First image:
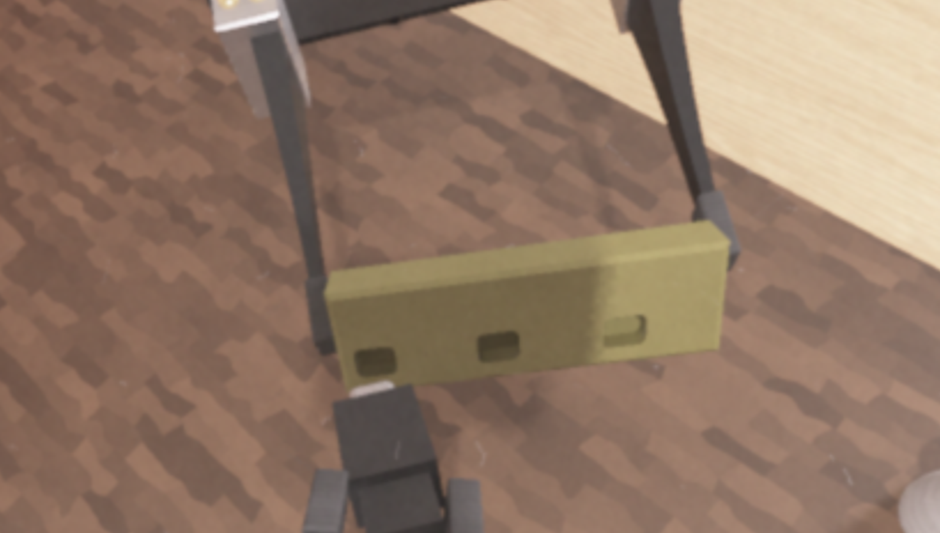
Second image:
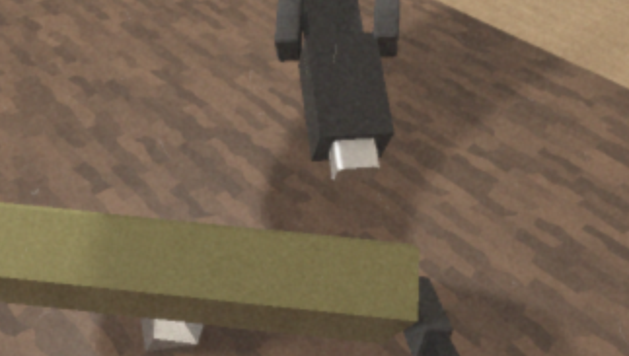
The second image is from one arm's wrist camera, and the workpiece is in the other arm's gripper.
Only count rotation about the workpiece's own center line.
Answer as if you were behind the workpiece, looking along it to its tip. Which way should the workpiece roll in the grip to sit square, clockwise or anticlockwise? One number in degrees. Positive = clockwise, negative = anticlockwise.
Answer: 14

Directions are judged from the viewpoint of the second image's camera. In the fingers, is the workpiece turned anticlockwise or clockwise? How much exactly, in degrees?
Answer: 14° clockwise

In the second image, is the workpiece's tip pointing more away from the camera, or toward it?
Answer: Toward
